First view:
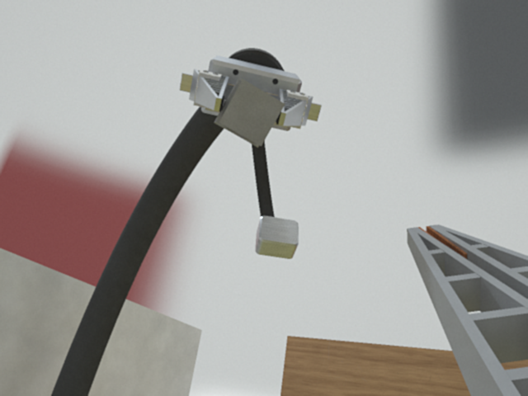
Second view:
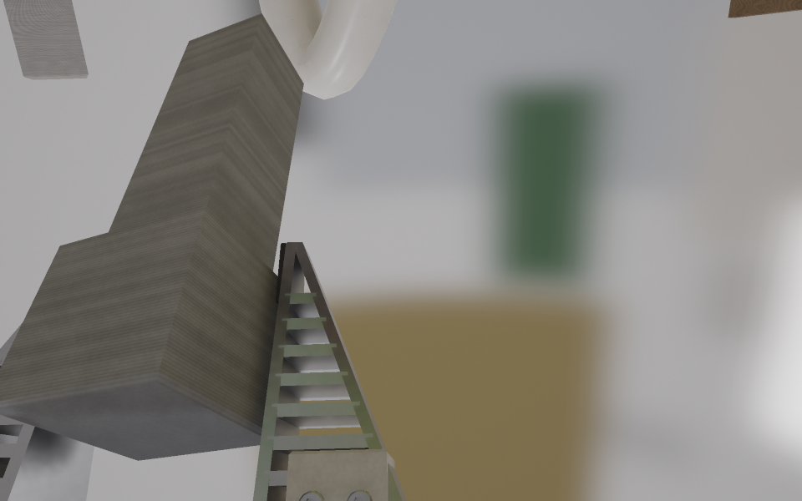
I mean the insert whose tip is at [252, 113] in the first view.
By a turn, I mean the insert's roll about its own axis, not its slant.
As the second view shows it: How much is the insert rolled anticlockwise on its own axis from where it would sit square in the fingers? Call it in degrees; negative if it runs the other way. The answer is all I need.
17

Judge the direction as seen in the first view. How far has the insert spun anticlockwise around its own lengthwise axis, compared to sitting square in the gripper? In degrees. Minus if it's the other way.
-17

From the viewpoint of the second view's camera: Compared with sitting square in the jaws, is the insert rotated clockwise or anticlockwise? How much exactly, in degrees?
17° anticlockwise

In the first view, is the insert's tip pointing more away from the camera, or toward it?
Toward

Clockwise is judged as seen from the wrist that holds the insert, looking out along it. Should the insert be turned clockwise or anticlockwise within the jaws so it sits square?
Clockwise
